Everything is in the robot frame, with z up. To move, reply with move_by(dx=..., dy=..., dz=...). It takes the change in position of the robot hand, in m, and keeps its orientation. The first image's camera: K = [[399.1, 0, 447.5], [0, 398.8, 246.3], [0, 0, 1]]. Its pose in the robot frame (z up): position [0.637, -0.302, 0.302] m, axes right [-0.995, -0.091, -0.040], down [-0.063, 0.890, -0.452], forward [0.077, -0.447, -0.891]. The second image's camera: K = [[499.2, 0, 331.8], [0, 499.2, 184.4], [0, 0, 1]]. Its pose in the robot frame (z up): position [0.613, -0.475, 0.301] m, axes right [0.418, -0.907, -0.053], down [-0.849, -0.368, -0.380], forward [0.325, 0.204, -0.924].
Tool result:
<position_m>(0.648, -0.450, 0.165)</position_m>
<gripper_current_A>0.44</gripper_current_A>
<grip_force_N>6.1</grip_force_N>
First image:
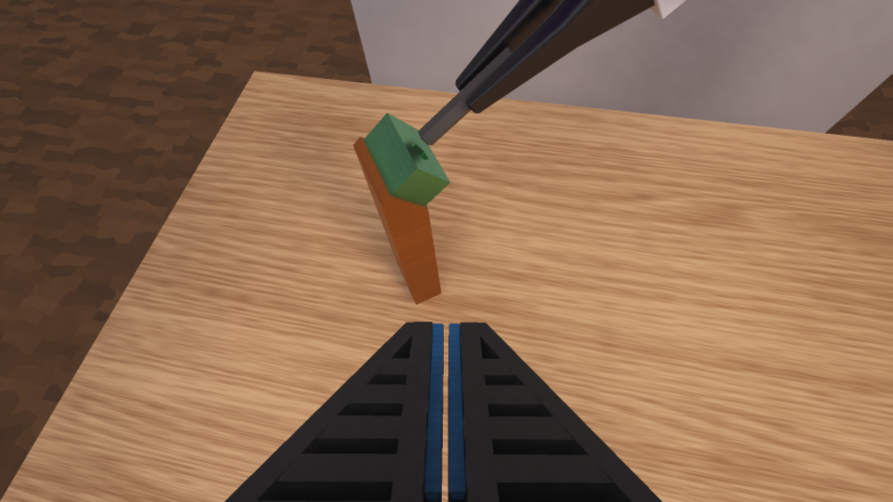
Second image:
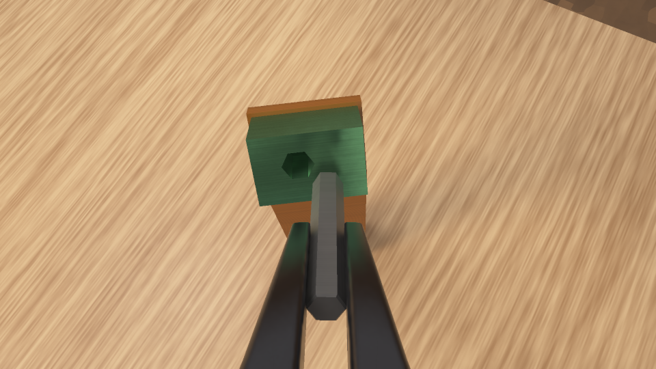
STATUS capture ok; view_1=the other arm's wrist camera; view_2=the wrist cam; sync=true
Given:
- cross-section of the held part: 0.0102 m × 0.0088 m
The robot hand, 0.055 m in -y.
move_by(dx=0.000, dy=-0.055, dz=0.000)
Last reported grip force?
6.1 N
